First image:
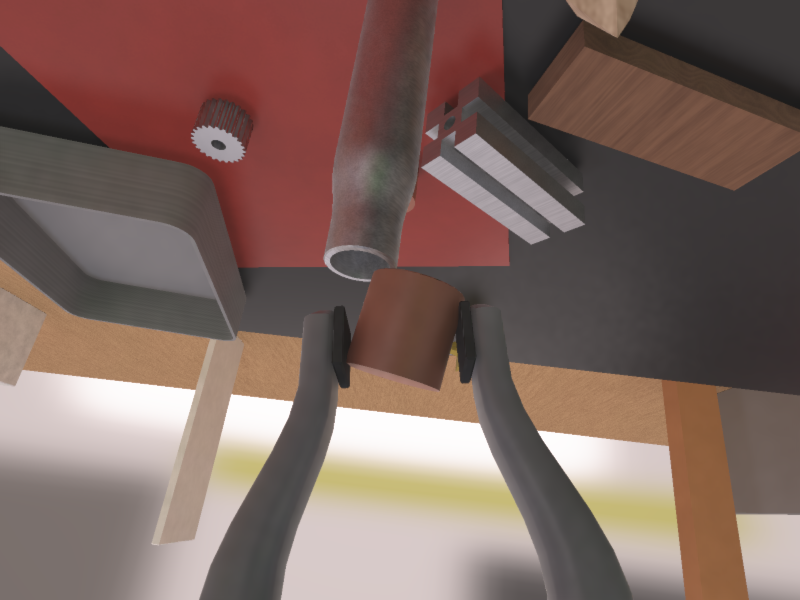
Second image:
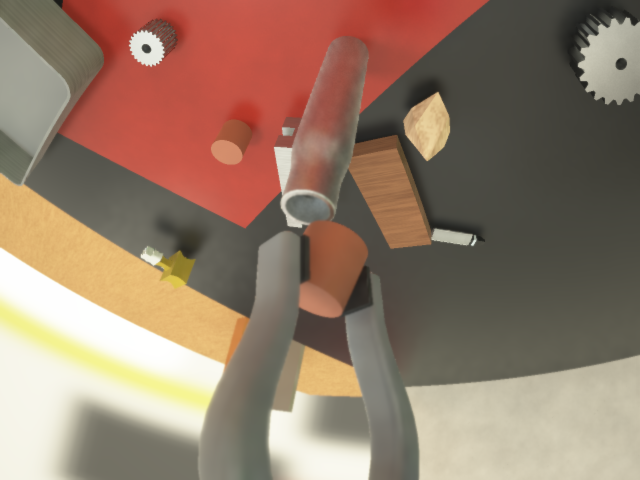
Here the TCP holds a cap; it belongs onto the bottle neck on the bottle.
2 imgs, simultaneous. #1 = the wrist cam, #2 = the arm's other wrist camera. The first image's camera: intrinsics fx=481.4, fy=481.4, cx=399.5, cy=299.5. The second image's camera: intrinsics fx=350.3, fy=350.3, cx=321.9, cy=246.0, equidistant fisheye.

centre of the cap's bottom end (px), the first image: [418, 286]
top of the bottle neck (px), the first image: [360, 265]
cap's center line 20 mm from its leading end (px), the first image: [394, 368]
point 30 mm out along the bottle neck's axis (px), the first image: [340, 387]
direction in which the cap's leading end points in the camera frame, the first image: [0.28, -0.93, 0.22]
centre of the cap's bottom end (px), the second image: [336, 242]
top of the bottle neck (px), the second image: [307, 209]
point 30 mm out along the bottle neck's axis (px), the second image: [286, 294]
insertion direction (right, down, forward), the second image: [0.17, -0.83, 0.53]
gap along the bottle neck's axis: 4.2 mm
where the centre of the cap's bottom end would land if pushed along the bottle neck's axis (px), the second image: [338, 232]
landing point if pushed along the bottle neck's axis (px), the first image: [420, 270]
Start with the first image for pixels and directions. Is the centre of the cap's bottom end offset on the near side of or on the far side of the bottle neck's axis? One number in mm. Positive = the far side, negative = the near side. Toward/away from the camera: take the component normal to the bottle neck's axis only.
-1.7
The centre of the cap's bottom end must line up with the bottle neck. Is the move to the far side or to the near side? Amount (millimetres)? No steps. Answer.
far side, 1.7 mm
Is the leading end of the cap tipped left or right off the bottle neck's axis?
right
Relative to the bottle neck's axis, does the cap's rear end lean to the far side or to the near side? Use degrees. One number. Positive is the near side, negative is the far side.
-11
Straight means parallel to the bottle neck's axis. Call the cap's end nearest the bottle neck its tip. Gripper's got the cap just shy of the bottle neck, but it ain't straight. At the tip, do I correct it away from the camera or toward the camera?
Away
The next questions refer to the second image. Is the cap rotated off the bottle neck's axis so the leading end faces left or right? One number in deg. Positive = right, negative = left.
14
